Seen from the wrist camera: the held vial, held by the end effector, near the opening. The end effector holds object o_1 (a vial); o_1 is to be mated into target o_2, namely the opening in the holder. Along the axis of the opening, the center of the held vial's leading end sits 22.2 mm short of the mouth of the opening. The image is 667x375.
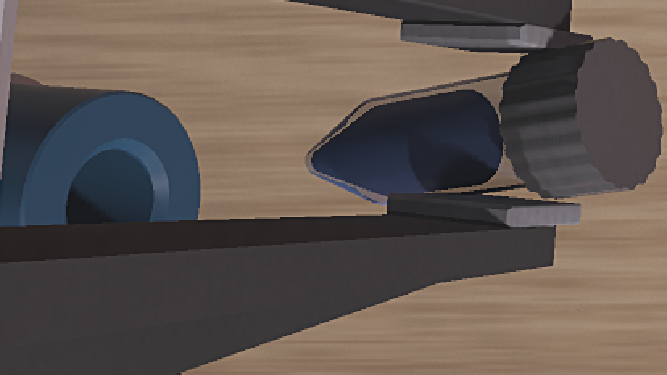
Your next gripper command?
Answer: Tilt the vial's back end 10° down in the image and 9° away from the camera, pivoting on its tip. Move the vial 0.0079 m down in the image and 0.0097 m towards the camera. Then guide it straight in.

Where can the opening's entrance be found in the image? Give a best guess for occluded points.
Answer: [119, 204]

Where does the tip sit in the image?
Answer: [315, 162]

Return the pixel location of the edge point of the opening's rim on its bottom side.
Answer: [110, 260]

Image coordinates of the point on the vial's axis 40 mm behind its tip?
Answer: [566, 121]

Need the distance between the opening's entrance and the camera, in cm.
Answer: 18.1 cm

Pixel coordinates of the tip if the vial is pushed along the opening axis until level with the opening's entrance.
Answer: [183, 150]
